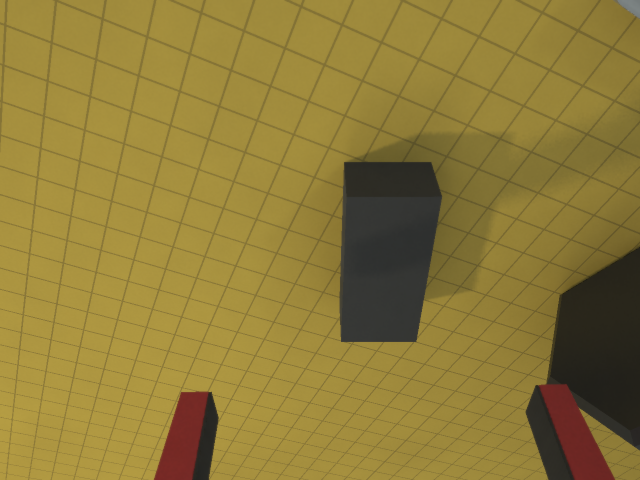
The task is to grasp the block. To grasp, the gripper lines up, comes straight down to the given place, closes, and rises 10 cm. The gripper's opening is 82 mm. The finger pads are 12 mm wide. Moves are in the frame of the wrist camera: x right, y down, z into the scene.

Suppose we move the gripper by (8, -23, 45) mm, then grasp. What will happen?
It's held firmly, and lifts cleanly.

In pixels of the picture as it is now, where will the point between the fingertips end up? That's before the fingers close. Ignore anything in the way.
(381, 295)

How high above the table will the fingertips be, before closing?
6 mm

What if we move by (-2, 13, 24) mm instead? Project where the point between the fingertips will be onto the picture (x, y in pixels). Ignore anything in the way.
(358, 418)

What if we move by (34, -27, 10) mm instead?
(488, 293)

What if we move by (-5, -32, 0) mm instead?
(351, 280)
